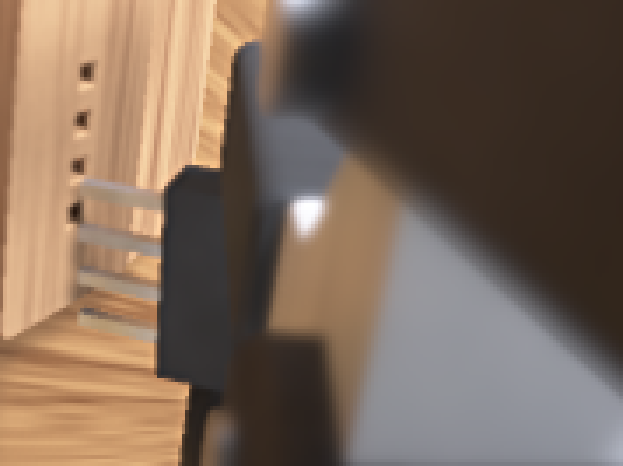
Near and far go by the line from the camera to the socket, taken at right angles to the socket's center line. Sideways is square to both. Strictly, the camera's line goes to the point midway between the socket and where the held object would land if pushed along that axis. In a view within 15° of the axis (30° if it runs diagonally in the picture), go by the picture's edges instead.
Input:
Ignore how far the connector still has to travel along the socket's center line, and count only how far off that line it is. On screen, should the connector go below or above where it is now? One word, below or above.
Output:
above

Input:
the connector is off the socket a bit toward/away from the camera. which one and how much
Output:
away, 4.4 mm

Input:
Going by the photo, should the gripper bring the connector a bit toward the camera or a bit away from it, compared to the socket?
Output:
A bit toward the camera, 4.4 mm.

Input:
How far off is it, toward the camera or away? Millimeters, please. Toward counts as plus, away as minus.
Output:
-4.4 mm

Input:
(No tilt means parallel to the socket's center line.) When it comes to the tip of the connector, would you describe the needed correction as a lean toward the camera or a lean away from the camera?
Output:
Away

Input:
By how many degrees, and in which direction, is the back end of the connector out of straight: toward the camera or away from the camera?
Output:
9.9°, away from the camera

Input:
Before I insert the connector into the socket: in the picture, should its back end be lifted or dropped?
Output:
Dropped
